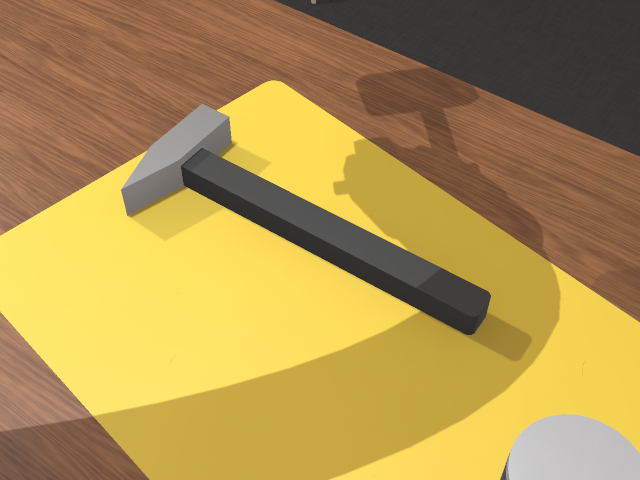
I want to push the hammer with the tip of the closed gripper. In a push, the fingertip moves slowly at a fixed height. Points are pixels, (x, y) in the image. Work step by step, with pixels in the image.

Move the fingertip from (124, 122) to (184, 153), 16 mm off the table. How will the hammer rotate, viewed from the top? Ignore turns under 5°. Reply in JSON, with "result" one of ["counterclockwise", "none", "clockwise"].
Center of mass: (199, 163)
Looking along the push, its line passes 1 mm right of the center of mass.
That leaves almost no lever to turn it.
Answer: {"result": "none"}
